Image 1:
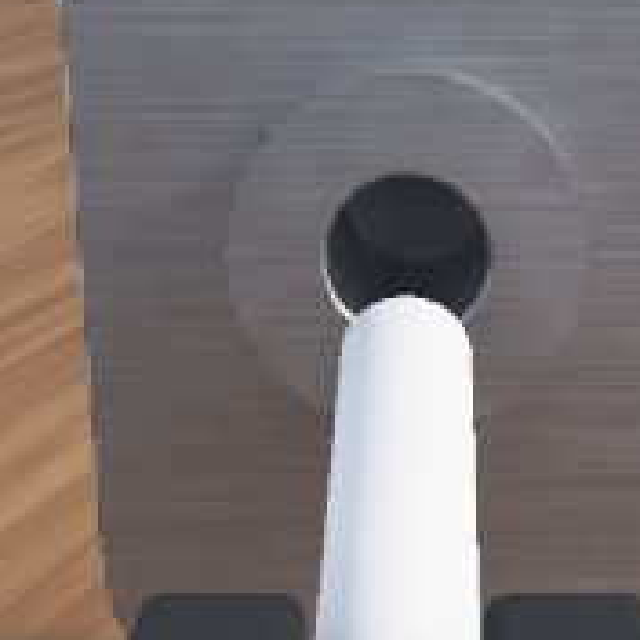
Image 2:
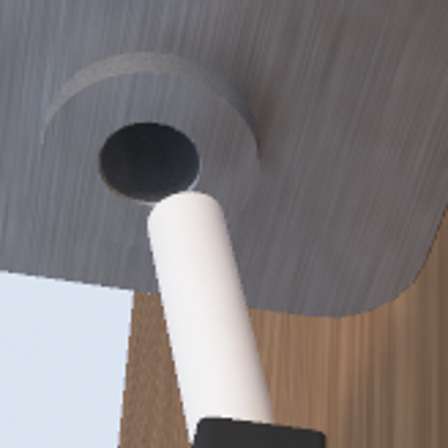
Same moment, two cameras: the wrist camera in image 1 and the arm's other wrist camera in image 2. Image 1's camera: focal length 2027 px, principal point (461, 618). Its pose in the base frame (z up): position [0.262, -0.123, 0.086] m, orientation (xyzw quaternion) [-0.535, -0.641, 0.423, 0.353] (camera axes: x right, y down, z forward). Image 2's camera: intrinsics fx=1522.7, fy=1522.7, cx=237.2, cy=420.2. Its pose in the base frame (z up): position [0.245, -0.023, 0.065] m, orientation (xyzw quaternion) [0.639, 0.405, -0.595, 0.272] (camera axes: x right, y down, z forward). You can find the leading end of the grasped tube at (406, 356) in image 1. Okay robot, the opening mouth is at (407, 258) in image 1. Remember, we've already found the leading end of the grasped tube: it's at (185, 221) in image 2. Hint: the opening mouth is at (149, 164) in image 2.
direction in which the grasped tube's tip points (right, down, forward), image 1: [-0.01, -0.55, 0.84]
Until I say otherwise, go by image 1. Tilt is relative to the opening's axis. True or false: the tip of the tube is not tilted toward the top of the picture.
False
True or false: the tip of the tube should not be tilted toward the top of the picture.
True
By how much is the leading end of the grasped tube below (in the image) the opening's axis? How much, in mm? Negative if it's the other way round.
4.3
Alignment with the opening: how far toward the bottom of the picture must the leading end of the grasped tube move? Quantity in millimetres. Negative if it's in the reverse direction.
-4.3
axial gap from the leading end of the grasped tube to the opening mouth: 9.0 mm
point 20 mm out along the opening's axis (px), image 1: (398, 337)
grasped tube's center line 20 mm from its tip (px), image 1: (401, 513)
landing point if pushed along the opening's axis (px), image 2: (187, 170)
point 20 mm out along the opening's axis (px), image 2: (142, 285)
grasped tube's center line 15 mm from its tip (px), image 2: (207, 318)
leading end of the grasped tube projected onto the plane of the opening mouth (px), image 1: (409, 320)
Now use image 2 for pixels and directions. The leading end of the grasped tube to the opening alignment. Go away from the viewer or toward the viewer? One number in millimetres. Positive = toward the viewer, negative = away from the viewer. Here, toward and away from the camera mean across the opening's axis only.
0.4
